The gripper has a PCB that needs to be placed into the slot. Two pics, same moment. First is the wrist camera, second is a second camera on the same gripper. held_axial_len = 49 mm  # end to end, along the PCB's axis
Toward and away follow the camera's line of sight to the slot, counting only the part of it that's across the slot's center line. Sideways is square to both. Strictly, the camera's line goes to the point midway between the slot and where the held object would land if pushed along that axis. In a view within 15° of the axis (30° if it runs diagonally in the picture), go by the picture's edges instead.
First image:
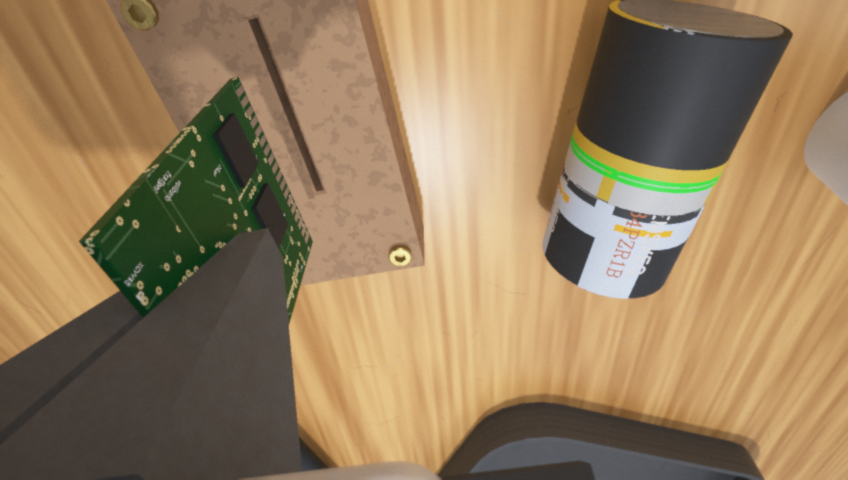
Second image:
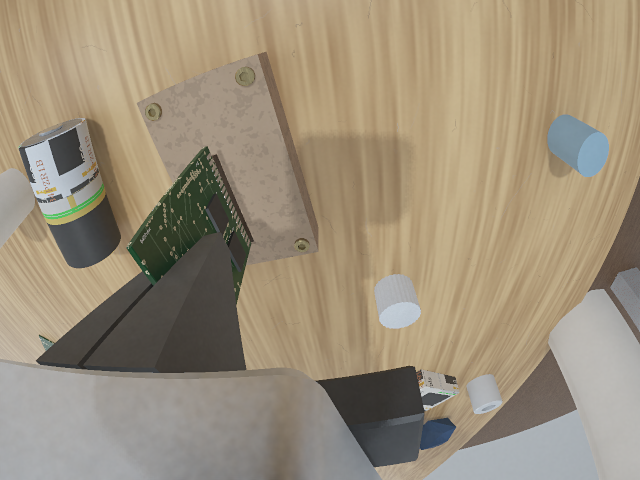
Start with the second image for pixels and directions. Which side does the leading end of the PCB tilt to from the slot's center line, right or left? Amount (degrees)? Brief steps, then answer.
Leading end at [228, 198]
10 mm back along its center line: [221, 215]
If it were straight, that would be at [221, 215]
The difference has a component of 0.0 px left
At about 3.23 px/mm, that's 0.0 / 3.23 = 0.0 mm
Its rear end leans asin(0.0 / 10) = 0° that way
=> 0 deg

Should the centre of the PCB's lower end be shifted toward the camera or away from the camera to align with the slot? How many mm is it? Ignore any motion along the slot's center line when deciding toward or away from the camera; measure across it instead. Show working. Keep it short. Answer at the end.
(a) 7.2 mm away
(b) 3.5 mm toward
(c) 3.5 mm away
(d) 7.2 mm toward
The second image: leading end at [228, 198], slot at [233, 202]
The first image: leading end at [276, 169], slot at [289, 116]
Let g be the gap along the axis, d the offset away from the second image's camera, and s the offset to the right in the second image
s ≈ -2.3 mm
In the second image it looks -0.5 mm out along the axis: 0.55 g + 0.83 d + 0.01 s = -0.5
In the first image it looks 10.8 mm out along the axis: 0.45 g - 0.89 d + 0.04 s = 10.8
Solving: g = 10.0 mm, d = -7.2 mm
=> a

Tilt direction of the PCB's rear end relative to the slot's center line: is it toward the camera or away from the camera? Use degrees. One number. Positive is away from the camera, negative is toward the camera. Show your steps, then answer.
Leading end at [228, 198]
10 mm back along its center line: [221, 215]
If it were straight, that would be at [221, 215]
The difference has a component of 0.0 px toward the camera
At about 2.64 px/mm, that's 0.0 / 2.64 = 0.0 mm
Its rear end leans asin(0.0 / 10) = 0° that way
=> 0
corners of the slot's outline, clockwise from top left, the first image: [247, 20], [256, 18], [323, 191], [315, 193]
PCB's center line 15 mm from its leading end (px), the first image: [257, 209]
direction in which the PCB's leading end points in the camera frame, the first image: [-0.01, -0.61, 0.79]
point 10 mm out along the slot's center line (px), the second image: [227, 217]
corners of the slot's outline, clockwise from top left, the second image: [211, 156], [216, 154], [254, 242], [249, 243]
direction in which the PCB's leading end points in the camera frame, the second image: [-0.01, -0.61, 0.79]
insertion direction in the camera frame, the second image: [-0.01, -0.61, 0.79]
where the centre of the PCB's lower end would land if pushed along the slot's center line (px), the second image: [235, 184]
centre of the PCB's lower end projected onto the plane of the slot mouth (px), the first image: [287, 147]

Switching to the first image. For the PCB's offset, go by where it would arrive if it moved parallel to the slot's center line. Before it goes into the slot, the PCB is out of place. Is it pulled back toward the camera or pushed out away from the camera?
Pushed out

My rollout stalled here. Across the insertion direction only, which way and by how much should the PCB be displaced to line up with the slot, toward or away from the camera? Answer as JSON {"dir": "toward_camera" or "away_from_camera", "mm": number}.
{"dir": "toward_camera", "mm": 7.1}
